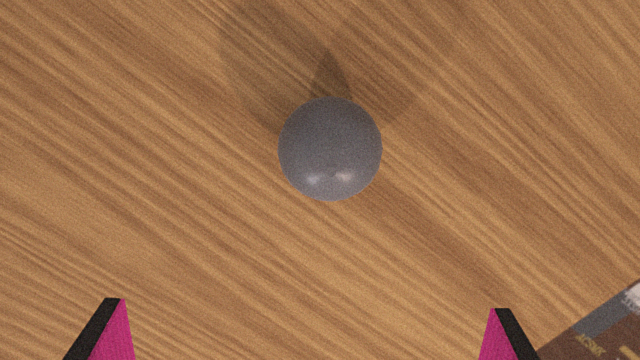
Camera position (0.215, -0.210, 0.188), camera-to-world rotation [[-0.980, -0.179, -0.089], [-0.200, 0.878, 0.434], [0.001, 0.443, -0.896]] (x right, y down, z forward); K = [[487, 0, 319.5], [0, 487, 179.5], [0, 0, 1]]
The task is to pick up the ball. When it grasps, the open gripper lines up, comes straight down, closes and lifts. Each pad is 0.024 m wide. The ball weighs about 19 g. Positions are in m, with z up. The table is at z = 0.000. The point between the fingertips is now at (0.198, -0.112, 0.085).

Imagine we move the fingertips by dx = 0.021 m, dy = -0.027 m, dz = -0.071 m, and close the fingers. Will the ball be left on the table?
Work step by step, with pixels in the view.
Open fingertips: (142, 135) and (399, 143)
Their height above the table: 0.014 m
Way in: clear.
The fingers overlap it by 0.025 m from their tips.
Width at the pads: 0.038 m
Once gripped, the pads press on it head-on.
Weight: about 19 g
Center of mass: (329, 149), 0.001 m horizontally from the middle of where it's gripped
The pads can hold that.
Answer: No.

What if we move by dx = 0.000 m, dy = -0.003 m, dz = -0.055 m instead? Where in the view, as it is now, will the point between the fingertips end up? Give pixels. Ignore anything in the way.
(312, 224)

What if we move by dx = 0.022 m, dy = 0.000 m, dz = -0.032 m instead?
(246, 256)

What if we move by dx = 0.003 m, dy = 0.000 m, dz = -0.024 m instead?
(299, 281)
